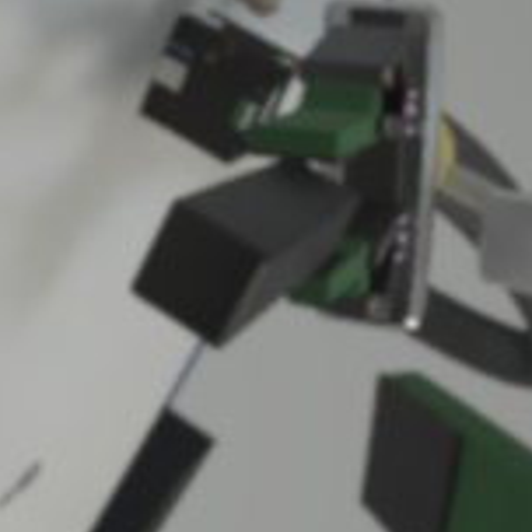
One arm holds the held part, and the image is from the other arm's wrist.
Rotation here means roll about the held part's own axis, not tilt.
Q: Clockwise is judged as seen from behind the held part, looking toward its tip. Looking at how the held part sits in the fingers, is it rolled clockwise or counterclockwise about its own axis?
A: counterclockwise
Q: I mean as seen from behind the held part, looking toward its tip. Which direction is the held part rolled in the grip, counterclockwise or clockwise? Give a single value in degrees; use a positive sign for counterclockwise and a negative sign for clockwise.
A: 25
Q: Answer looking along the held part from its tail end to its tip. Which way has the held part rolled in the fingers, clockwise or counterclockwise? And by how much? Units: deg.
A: 25° counterclockwise
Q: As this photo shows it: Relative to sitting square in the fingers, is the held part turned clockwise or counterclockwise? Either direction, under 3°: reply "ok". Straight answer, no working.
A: clockwise
